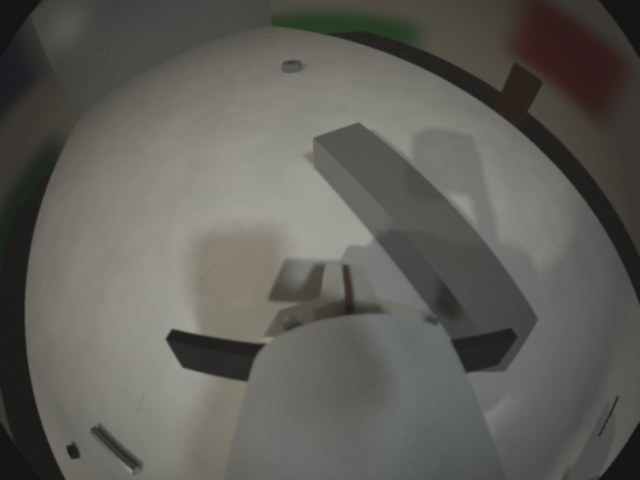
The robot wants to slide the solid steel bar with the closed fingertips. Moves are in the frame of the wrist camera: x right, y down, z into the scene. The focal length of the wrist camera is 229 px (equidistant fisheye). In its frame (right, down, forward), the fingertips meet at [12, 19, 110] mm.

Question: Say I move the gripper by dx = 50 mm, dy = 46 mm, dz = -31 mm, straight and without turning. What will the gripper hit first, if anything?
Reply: Nothing

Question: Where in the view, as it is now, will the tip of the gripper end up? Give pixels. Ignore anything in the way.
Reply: [454, 380]
